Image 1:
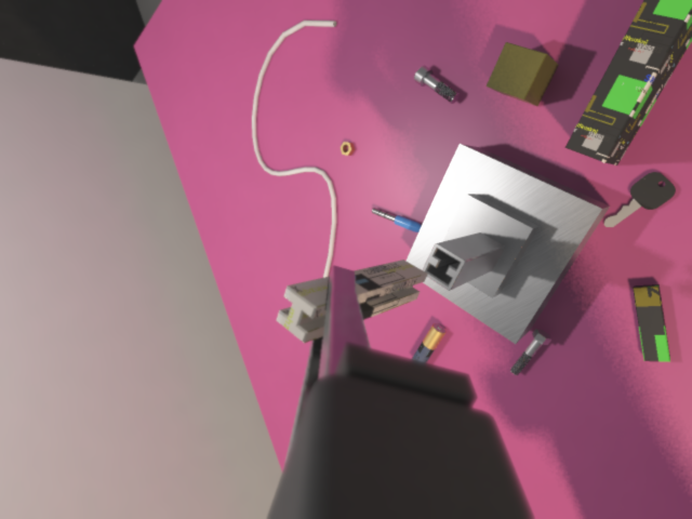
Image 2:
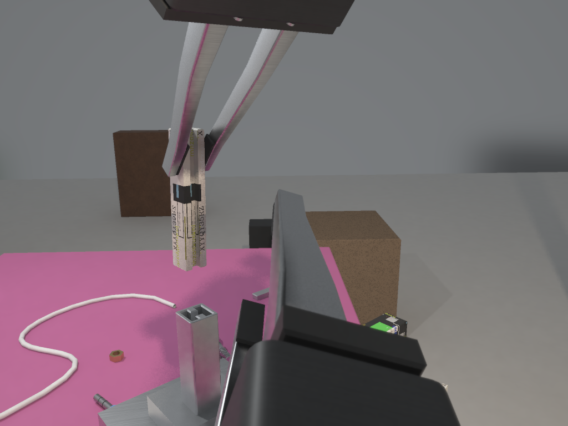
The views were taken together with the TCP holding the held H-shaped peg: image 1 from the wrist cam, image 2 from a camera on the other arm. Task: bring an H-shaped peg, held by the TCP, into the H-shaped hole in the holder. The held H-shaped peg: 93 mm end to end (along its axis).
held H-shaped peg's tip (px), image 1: (410, 279)
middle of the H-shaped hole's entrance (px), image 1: (442, 267)
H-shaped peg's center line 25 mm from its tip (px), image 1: (387, 286)
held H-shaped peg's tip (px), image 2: (189, 266)
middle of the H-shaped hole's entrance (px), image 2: (196, 312)
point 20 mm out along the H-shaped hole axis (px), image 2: (195, 286)
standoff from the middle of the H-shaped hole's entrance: 35.4 mm
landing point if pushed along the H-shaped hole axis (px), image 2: (192, 312)
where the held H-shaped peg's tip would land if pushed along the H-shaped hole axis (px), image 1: (439, 269)
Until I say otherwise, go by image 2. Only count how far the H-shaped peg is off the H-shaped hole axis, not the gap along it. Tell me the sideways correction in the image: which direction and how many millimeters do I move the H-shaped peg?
Right, 2.6 mm
